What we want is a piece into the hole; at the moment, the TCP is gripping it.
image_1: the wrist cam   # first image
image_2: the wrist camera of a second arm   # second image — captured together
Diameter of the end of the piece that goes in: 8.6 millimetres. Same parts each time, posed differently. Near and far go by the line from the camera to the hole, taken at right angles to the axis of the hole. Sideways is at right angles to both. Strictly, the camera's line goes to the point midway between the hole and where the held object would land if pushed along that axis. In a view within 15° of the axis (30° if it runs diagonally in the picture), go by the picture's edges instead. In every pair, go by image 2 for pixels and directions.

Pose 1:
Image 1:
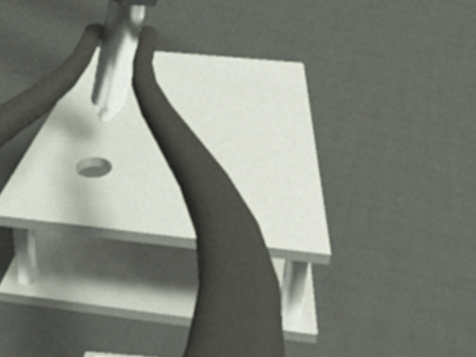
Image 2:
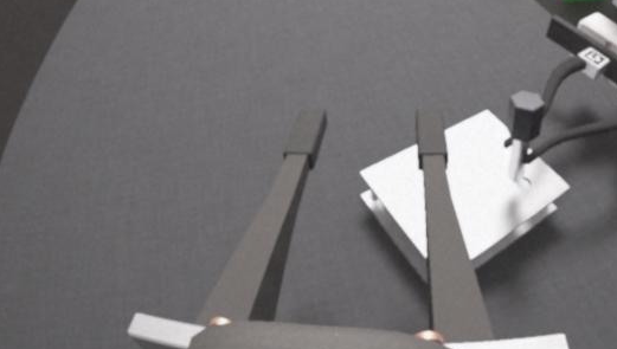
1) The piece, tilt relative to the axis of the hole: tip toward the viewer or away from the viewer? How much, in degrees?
4° toward

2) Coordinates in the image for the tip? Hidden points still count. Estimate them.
(514, 182)

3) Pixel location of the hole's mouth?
(523, 182)

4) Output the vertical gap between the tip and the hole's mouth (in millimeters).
7.8

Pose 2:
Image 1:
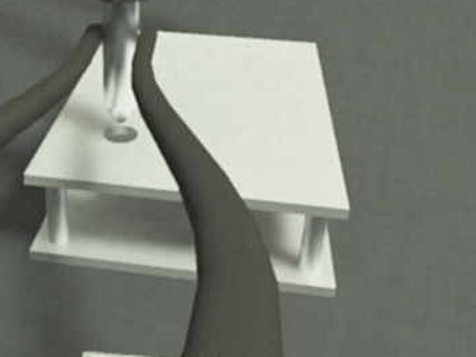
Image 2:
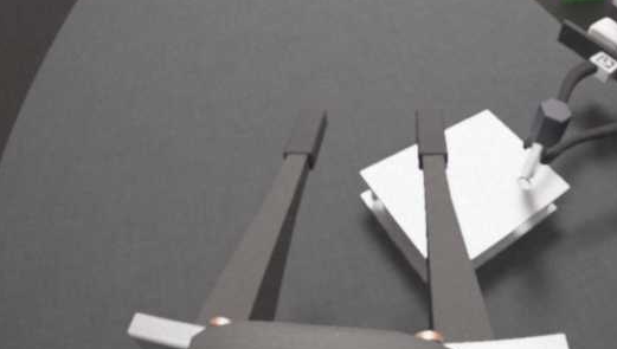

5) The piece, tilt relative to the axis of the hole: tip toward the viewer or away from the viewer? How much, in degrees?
0°

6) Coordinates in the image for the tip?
(525, 178)

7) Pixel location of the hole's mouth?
(523, 182)

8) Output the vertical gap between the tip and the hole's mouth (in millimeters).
3.9

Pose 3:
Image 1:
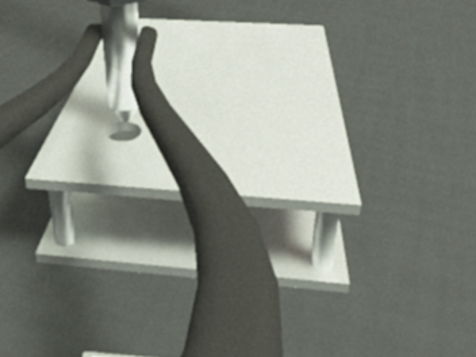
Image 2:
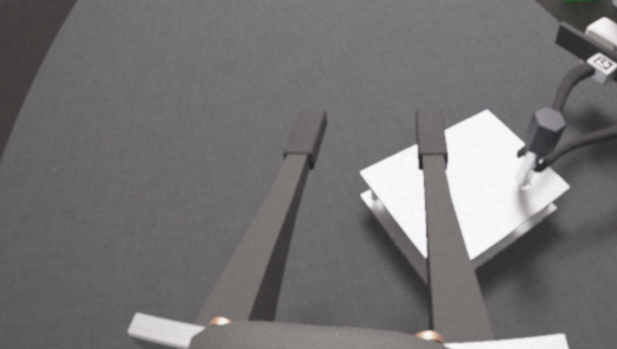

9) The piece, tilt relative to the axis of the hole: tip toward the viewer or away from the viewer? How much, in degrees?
0°

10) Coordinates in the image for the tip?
(519, 185)

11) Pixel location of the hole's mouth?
(523, 182)

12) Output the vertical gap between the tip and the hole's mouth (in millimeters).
0.9
